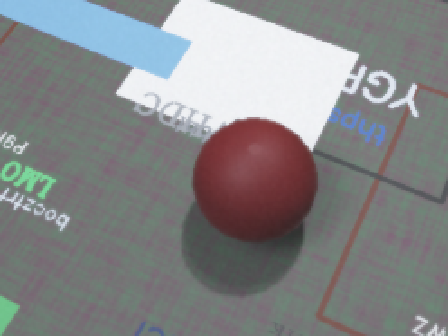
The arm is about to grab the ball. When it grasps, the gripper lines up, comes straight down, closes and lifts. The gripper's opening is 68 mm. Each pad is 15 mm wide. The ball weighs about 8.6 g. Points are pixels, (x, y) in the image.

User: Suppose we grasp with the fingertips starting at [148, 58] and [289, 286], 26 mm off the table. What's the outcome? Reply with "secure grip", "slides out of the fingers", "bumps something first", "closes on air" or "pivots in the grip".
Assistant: slides out of the fingers
